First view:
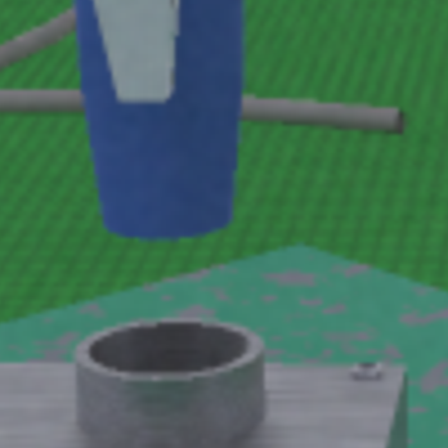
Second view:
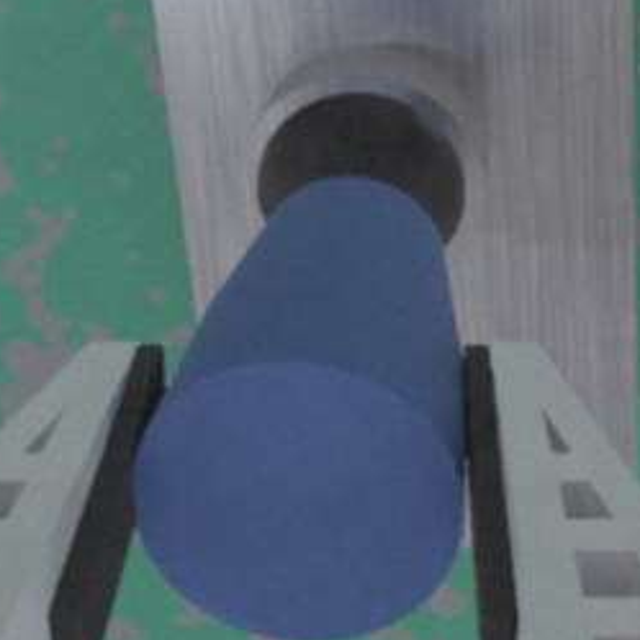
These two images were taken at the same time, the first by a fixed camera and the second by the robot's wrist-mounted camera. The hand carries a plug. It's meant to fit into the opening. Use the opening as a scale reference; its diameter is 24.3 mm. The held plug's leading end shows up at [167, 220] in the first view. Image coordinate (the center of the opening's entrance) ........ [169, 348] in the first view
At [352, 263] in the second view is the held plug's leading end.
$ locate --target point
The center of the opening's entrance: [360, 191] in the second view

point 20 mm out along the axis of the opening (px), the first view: [163, 219]
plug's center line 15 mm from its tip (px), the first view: [163, 122]
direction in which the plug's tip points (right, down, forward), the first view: [0.03, 0.99, 0.16]
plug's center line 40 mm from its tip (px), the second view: [298, 499]
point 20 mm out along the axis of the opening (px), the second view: [341, 269]
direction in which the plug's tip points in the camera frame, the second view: [0.07, -0.36, 0.93]
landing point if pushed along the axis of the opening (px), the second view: [369, 184]
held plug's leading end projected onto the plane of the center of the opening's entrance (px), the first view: [172, 350]

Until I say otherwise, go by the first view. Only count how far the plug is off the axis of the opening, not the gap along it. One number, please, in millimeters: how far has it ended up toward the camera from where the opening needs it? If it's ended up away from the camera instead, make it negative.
+1 mm

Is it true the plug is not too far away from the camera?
Yes

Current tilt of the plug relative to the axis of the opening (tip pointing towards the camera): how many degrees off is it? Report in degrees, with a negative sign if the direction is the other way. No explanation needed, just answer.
0
